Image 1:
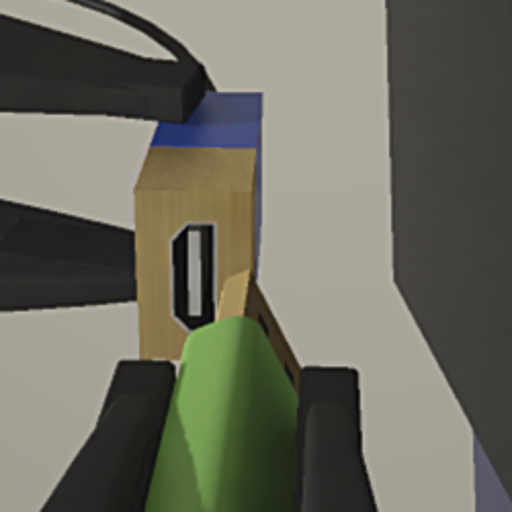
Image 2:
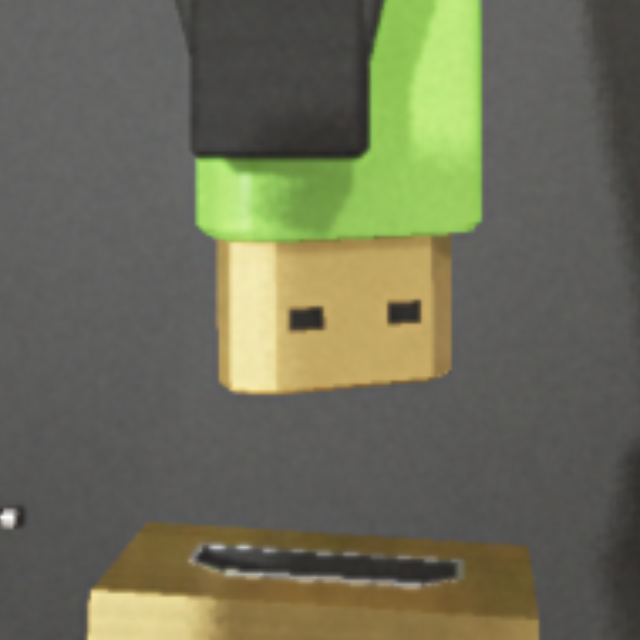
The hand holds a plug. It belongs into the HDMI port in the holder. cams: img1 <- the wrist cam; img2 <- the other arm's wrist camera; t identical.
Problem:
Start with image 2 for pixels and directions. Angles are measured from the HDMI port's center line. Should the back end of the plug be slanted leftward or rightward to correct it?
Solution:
It should be slanted rightward.
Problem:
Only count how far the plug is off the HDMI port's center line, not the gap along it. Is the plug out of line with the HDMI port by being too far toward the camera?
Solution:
No
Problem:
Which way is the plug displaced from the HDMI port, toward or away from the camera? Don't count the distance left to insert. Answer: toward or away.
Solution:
away
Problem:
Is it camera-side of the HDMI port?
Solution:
No.
